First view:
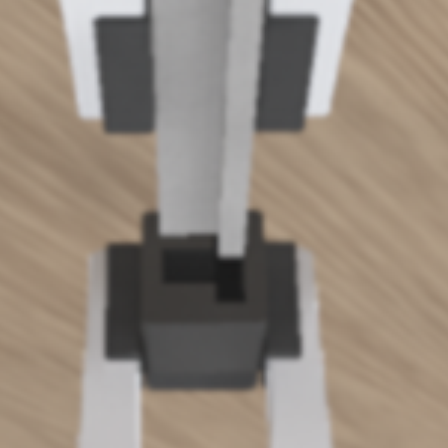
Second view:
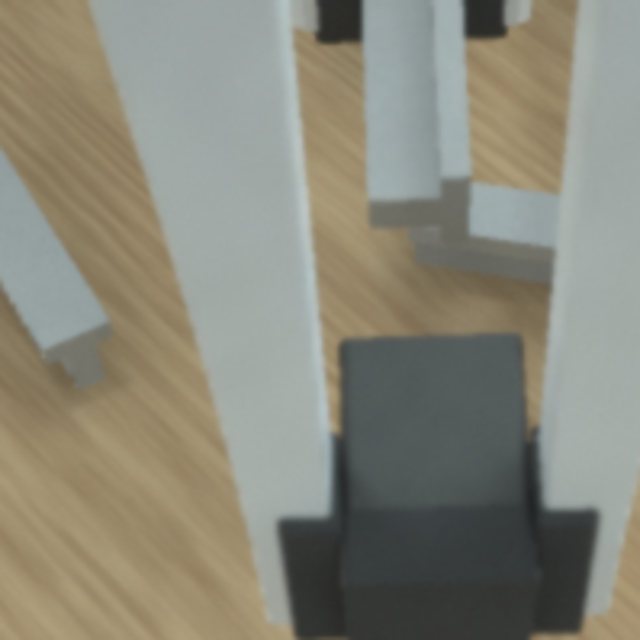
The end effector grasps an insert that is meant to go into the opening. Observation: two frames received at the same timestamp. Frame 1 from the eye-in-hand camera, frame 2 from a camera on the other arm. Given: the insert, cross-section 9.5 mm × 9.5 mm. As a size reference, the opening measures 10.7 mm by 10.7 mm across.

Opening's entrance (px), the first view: [203, 265]
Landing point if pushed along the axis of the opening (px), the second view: [425, 372]
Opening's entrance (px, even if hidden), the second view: [430, 387]
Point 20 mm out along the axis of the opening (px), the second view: [423, 210]
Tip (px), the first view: [201, 218]
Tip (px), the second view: [419, 213]
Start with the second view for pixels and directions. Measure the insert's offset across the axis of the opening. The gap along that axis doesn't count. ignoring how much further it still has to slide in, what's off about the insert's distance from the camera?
it's too close
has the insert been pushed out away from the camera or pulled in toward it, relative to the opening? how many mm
pulled in toward the camera, 2.4 mm
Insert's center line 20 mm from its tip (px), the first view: [202, 128]
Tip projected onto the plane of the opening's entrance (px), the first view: [199, 282]
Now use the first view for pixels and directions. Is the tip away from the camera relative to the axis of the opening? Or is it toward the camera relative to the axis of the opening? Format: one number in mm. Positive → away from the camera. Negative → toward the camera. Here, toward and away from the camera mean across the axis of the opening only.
-2.4
